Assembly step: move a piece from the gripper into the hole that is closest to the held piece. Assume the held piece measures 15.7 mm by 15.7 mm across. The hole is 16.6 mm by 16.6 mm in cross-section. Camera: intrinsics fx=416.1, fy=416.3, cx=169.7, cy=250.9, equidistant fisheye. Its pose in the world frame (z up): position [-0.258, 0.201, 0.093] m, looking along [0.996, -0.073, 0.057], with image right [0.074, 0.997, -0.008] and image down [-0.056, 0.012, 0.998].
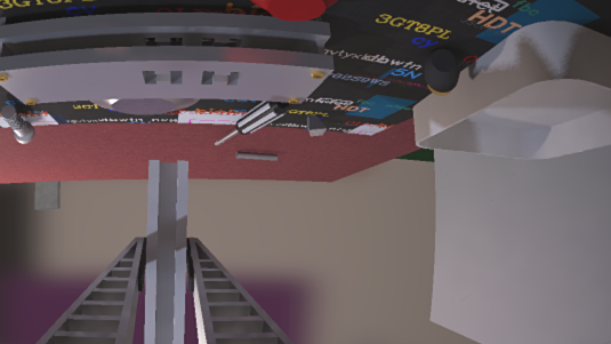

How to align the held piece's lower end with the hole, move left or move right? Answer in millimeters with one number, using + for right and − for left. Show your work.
Tip at [168, 164], hole at [162, 77]
Gap along the axis ≈ 38.5 mm
Pushed straight in, it lands at [169, 77]
Its miss has a component of 6.4 px right
Scale that way ≈ 2.33 px/mm
Offset = 6.4 / 2.33 = 2.7 mm
Answer: -2.7

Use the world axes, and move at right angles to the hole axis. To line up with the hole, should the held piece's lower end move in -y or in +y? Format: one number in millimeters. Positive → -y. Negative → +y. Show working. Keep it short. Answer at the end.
Move right ≈ -2.8 mm, along [0.09, 1.00, 0.00]
Move away from the camera ≈ 0.2 mm, along [1.00, -0.09, 0.00]
y: -2.8 × 1.0 + 0.2 × -0.09 = -2.8 mm
Answer: +2.8

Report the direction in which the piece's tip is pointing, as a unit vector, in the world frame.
[0.06, 0.01, -1.00]

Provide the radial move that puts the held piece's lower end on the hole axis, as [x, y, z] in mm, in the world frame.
[-0.1, -2.8, 0.0]

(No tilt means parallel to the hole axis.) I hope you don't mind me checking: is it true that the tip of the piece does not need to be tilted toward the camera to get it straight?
No

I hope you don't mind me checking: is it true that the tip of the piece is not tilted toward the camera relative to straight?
Yes

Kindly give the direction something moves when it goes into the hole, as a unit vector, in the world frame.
[0.00, 0.00, -1.00]

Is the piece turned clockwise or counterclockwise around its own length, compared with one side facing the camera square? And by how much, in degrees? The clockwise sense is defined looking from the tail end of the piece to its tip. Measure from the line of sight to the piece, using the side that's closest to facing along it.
0°
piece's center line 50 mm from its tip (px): [165, 285]
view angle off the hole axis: 69°
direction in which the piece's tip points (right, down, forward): [0.02, -1.00, 0.00]
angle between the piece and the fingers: 69°
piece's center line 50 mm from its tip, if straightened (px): [167, 284]
